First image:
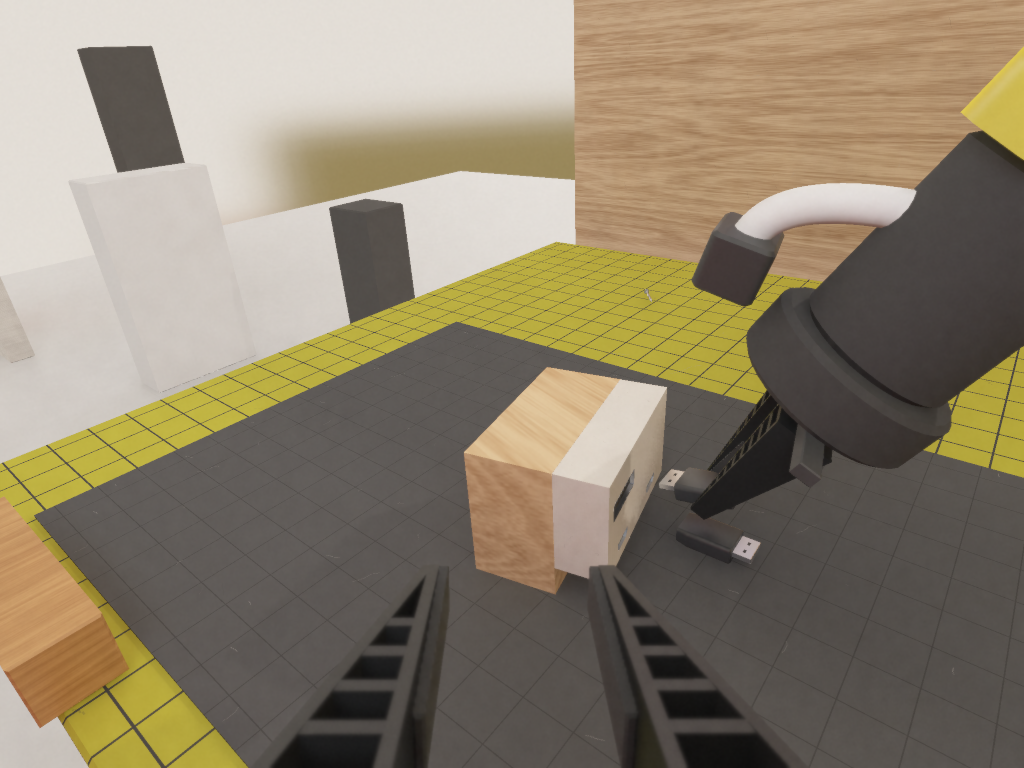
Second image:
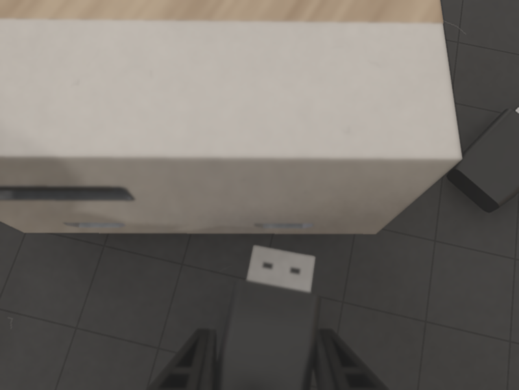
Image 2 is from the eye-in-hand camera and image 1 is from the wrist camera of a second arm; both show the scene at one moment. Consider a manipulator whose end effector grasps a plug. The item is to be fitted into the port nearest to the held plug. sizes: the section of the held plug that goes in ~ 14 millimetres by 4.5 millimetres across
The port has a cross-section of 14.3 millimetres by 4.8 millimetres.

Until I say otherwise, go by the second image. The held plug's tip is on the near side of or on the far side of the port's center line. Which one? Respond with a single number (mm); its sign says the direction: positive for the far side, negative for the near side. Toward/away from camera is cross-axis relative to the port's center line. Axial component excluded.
-4.7
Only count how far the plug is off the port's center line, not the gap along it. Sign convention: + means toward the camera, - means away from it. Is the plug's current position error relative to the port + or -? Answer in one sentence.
The error is +.
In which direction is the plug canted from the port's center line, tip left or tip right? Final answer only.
right
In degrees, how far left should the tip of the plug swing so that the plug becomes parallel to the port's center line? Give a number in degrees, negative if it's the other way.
10
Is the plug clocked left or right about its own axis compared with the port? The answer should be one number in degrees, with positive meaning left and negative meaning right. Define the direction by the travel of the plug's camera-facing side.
0
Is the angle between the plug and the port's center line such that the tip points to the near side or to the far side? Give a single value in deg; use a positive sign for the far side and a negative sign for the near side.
11
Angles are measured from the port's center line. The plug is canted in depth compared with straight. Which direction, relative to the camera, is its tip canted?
Away from the camera
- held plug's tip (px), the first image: (665, 479)
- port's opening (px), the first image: (649, 483)
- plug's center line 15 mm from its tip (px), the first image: (693, 485)
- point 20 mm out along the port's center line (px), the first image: (689, 492)
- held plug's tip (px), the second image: (283, 253)
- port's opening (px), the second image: (283, 225)
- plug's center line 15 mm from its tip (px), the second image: (272, 318)
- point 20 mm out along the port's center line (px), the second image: (284, 310)
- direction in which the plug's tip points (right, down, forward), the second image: [0.18, -0.87, 0.46]
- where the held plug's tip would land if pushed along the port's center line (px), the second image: (283, 221)
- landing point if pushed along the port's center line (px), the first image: (650, 476)
